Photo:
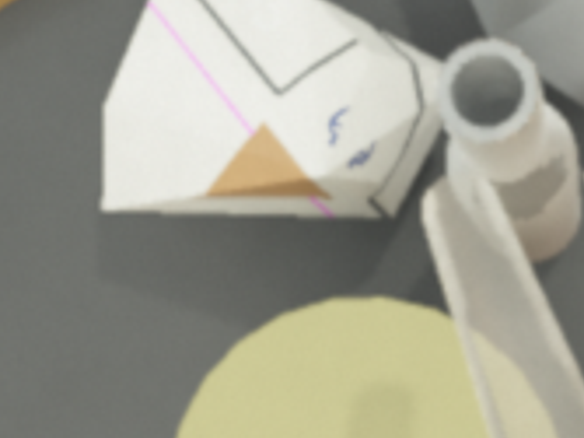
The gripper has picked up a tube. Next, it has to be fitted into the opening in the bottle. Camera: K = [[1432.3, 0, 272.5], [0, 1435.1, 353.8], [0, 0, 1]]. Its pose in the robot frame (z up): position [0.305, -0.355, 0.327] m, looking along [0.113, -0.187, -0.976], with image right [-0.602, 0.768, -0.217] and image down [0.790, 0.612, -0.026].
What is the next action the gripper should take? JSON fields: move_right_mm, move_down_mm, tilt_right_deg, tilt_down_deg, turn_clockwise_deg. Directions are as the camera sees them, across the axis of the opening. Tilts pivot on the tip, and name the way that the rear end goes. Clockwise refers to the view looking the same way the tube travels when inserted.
{"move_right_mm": 2.5, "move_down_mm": -17.6, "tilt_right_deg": -11, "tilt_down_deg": -25, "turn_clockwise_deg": 0}
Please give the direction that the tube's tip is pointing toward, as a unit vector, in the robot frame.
[-0.21, -0.42, -0.88]
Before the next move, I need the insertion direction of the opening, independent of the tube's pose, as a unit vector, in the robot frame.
[0.00, 0.00, -1.00]
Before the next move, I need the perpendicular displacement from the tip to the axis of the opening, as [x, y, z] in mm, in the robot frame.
[-15.4, -8.9, 0.0]
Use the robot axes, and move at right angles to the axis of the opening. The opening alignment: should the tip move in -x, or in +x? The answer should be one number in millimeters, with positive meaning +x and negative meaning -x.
-15.4
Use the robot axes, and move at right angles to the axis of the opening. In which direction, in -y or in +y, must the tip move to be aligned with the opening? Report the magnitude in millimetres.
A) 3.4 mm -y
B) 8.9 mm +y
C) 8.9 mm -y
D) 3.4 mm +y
C
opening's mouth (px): (487, 90)
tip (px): (460, 209)
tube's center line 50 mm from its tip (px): (524, 375)
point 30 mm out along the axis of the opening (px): (468, 37)
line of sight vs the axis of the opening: 12°
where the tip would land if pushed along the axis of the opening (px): (469, 221)
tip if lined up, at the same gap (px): (479, 68)
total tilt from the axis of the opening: 28°
